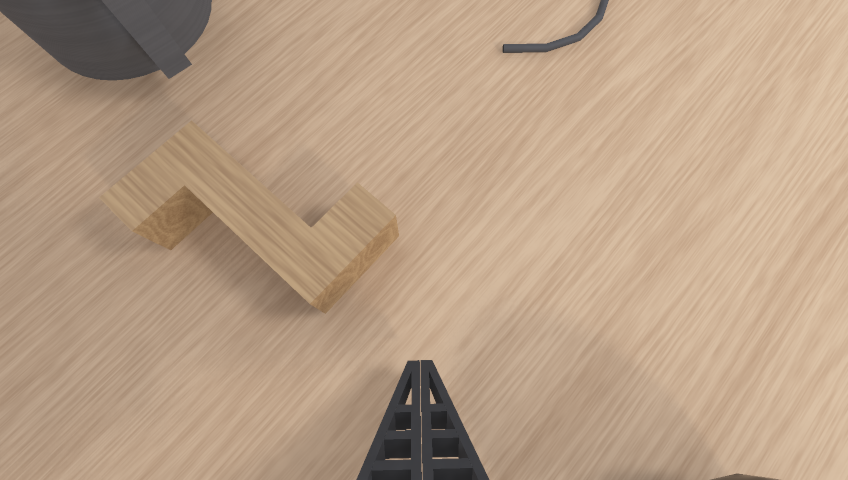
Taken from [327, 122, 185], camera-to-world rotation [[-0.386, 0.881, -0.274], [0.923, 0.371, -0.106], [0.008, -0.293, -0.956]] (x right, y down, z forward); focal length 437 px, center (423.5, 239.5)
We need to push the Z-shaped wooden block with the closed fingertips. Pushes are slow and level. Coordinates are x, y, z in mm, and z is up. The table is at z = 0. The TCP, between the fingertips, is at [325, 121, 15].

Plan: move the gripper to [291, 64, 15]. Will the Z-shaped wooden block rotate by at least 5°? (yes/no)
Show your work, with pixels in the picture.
The push goes from [420, 367] to [322, 232].
In the picture, it goes mostly up.
The center of mass is at [259, 218].
The push's line passes right of the center of mass.
Pushing up, right of the center of mass, turns it counterclockwise.
Answer: yes

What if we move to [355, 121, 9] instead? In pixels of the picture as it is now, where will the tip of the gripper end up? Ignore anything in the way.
[388, 447]
